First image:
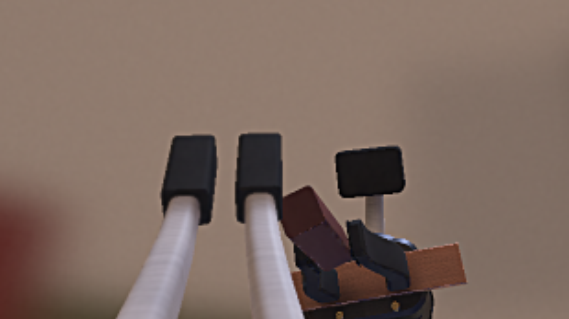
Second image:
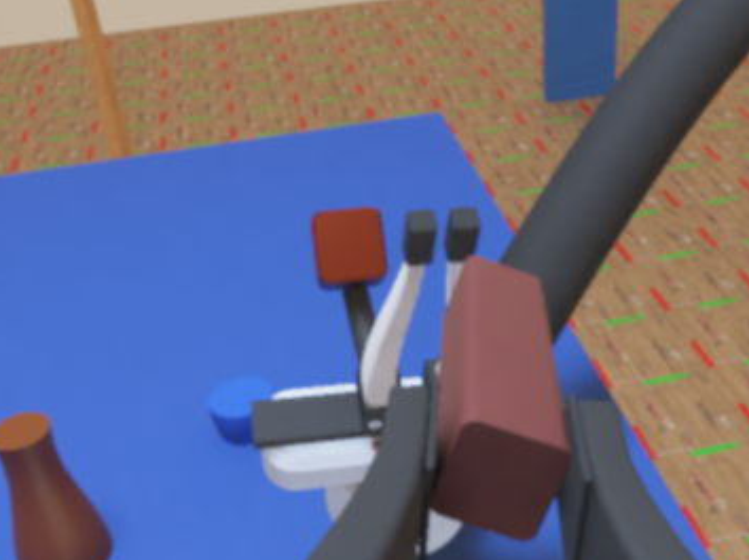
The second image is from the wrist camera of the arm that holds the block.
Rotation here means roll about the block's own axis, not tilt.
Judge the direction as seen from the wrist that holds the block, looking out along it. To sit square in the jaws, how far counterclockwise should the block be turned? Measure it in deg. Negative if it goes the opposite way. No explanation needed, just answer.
15.5
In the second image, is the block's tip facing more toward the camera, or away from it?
away
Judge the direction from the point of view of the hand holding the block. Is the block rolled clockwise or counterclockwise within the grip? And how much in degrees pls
clockwise, 15.5°
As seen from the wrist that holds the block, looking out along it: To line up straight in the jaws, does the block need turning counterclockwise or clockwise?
counterclockwise
